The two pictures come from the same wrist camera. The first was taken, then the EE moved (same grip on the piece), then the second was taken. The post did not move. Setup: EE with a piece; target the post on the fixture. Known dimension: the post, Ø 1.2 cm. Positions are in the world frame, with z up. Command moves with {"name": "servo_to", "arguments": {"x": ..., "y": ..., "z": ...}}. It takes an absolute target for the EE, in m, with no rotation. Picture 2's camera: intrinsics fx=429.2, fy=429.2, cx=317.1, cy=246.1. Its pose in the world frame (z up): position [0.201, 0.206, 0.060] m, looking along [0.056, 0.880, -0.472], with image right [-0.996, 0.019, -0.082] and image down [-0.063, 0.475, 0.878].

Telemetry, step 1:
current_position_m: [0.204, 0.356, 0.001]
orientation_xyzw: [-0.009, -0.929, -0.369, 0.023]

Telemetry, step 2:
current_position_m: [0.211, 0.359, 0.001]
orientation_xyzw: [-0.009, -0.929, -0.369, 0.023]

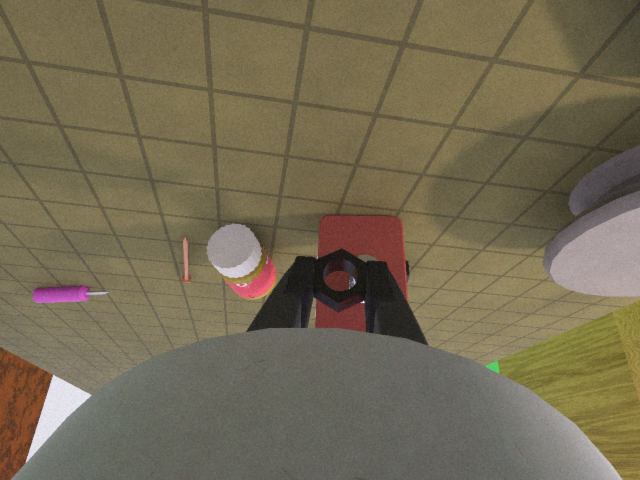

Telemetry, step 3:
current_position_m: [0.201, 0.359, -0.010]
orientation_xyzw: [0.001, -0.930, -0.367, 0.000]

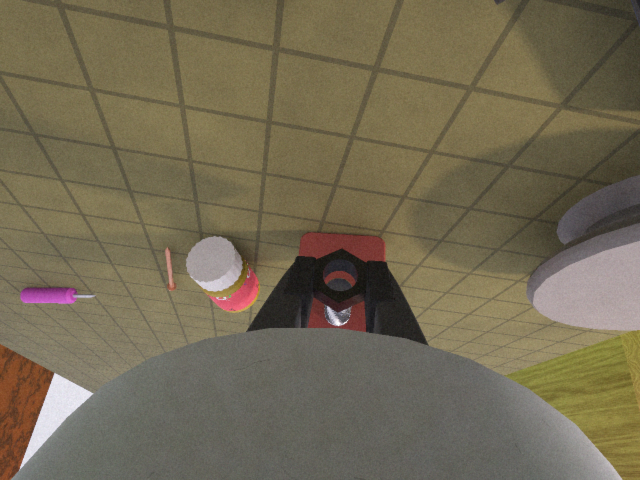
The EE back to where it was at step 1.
{"name": "servo_to", "arguments": {"x": 0.204, "y": 0.356, "z": 0.001}}

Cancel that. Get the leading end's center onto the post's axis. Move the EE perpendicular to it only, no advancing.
{"name": "servo_to", "arguments": {"x": 0.201, "y": 0.359, "z": -0.010}}

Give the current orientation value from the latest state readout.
[0.001, -0.930, -0.367, 0.000]

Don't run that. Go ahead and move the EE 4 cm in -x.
{"name": "servo_to", "arguments": {"x": 0.161, "y": 0.359, "z": -0.010}}
